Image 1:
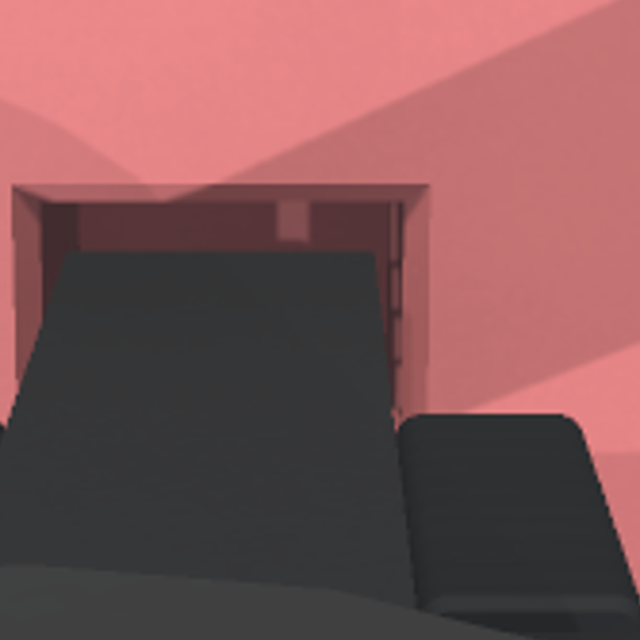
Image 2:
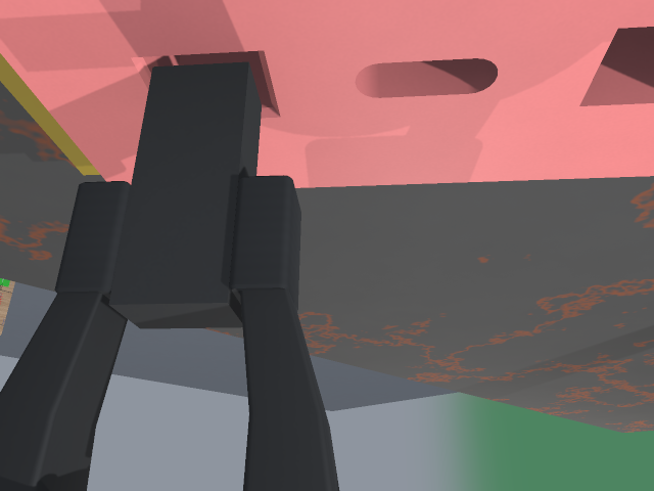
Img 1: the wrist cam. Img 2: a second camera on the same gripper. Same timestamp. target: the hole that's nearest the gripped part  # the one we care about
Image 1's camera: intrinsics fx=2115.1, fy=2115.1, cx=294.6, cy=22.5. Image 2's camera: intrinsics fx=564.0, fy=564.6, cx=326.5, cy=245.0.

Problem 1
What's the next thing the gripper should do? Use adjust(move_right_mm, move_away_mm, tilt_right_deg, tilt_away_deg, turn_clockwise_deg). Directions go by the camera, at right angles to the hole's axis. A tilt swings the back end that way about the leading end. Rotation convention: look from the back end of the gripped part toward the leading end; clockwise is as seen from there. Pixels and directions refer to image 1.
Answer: adjust(0.0, -1.0, 0, 0, 0)
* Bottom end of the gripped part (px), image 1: (221, 352)
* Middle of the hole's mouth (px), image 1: (221, 337)
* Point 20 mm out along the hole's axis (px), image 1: (210, 454)
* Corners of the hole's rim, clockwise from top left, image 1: (36, 208), (405, 208), (402, 463), (43, 463)
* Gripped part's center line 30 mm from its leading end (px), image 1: (201, 546)
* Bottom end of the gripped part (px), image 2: (209, 87)
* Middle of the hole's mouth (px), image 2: (210, 89)
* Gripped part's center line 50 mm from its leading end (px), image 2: (182, 300)
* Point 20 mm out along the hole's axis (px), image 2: (201, 165)
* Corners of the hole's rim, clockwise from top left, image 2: (141, 63), (257, 56), (272, 113), (170, 117)
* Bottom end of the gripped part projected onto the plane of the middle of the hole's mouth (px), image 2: (209, 86)
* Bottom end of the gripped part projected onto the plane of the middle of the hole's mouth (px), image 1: (221, 351)
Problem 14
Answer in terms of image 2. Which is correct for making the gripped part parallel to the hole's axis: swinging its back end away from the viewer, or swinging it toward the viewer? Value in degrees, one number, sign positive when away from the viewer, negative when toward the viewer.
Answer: 0
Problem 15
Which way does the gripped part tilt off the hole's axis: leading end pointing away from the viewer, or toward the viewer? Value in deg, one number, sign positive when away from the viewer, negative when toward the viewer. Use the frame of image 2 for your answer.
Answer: 0
